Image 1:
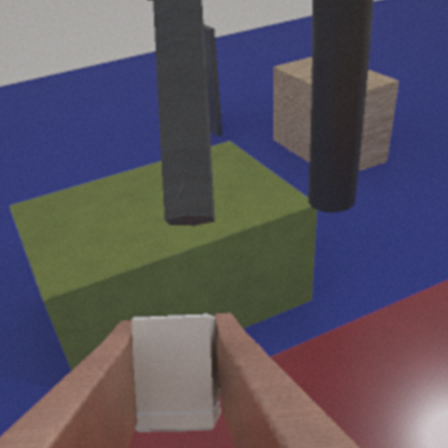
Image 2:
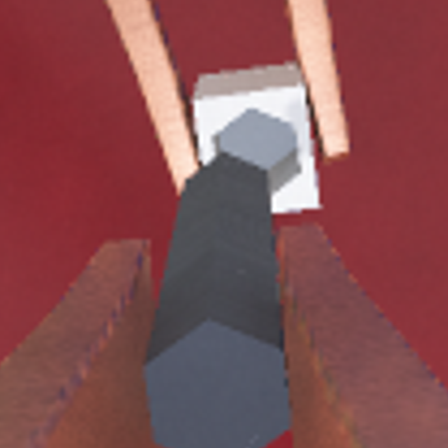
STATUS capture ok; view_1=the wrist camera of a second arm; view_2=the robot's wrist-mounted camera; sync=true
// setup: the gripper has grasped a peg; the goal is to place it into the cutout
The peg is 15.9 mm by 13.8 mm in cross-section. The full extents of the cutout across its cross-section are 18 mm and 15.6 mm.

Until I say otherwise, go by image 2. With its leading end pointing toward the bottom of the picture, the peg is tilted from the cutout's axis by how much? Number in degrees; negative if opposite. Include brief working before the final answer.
Leading end at (228, 198)
50 mm back along its center line: (224, 280)
If it were straight, that would be at (221, 292)
The difference has a component of 11.9 px toward the top of the picture
At about 7.48 px/mm, that's 11.9 / 7.48 = 1.6 mm
Its rear end leans asin(1.6 / 50) = 2° that way, so its leading end points toward the bottom of the picture
Final answer: 2
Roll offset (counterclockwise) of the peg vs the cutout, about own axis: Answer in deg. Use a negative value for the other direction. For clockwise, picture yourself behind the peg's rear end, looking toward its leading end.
-1
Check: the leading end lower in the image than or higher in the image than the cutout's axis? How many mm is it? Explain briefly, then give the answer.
Leading end at (228, 198), cutout at (256, 154)
Gap along the axis ≈ 28.0 mm
Pushed straight in, it lands at (231, 161)
Its miss has a component of 6.9 px toward the bottom of the picture
Scale that way ≈ 5.34 px/mm
Offset = 6.9 / 5.34 = 1.3 mm
Final answer: lower, 1.3 mm
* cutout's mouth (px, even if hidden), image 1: (177, 317)
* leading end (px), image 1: (190, 221)
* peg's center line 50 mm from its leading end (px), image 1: (181, 53)
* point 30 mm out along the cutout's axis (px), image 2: (256, 193)
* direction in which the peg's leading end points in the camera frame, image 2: [-0.03, -0.20, 0.98]
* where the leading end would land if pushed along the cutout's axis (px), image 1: (194, 317)
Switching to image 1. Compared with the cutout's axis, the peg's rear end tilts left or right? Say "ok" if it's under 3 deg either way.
ok
